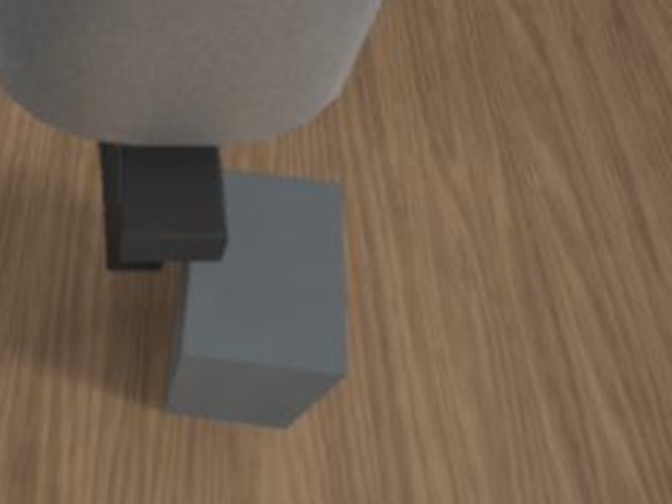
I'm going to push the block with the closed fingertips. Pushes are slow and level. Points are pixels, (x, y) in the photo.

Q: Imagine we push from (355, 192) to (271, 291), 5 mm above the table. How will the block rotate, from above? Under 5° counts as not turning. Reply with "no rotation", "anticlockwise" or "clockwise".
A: no rotation
